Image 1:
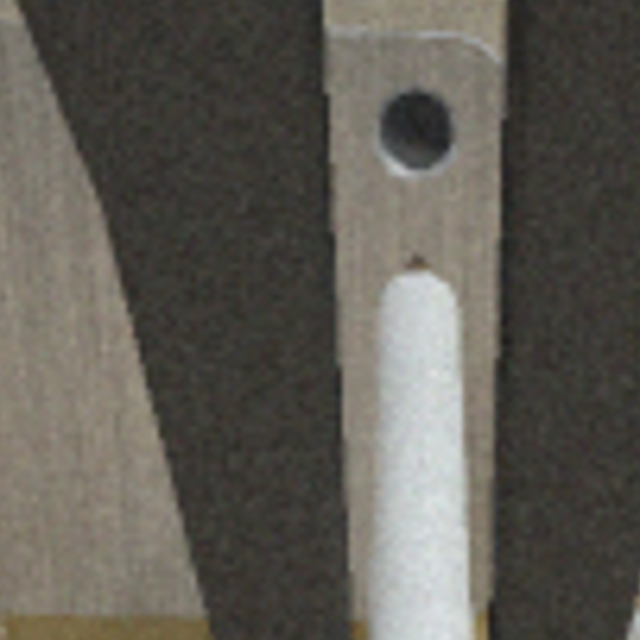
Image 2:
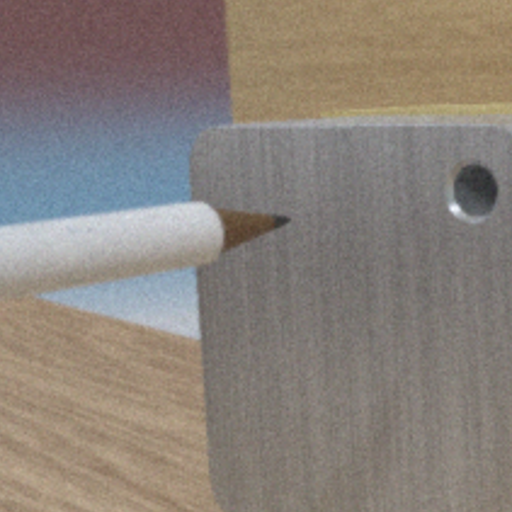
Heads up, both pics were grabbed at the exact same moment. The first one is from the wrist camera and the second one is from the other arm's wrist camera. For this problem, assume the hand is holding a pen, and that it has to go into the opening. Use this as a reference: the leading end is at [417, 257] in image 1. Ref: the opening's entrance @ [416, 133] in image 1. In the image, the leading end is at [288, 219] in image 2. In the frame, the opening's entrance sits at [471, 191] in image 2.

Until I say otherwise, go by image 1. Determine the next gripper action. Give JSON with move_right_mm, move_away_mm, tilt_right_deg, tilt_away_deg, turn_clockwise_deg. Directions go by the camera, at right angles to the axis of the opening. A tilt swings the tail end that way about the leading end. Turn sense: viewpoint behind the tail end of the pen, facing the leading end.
{"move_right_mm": 0.0, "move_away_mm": 0.0, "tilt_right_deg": 0, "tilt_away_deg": 0, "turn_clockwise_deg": 0}
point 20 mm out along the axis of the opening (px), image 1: [416, 193]
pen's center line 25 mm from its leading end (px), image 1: [418, 354]
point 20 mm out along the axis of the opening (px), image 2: [385, 204]
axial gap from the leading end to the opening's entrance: 39 mm
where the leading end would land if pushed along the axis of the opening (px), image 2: [471, 191]
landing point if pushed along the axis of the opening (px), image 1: [416, 133]
